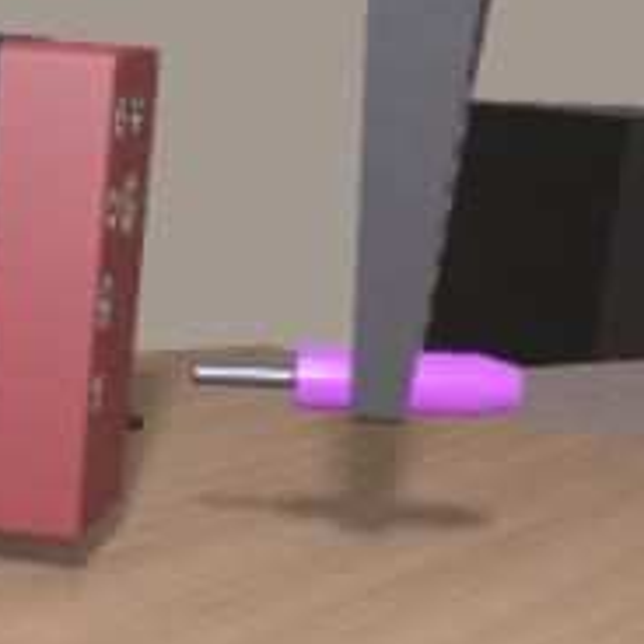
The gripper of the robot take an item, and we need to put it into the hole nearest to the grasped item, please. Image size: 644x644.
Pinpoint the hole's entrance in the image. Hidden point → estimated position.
[97, 393]
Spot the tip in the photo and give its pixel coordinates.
[192, 372]
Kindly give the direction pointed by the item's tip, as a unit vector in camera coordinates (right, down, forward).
[-0.99, -0.06, 0.09]
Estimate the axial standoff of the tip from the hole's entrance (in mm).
16.4 mm
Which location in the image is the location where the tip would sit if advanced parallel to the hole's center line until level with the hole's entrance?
[100, 363]
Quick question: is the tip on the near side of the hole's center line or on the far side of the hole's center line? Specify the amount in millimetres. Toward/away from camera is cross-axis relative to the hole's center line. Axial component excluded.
Unclear from this view: somewhere between 9.0 mm to the near side and 6.0 mm to the far side. I'd look again from closer, or from another side.
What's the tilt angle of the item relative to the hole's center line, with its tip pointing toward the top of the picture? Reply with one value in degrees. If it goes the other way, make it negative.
-3.1
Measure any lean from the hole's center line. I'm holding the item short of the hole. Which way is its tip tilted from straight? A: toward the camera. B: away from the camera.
A
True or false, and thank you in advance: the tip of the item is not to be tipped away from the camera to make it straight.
False
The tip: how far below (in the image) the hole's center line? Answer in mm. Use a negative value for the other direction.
-5.2
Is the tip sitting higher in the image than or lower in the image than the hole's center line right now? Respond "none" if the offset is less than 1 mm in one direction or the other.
higher
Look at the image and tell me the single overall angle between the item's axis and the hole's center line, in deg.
9.6°
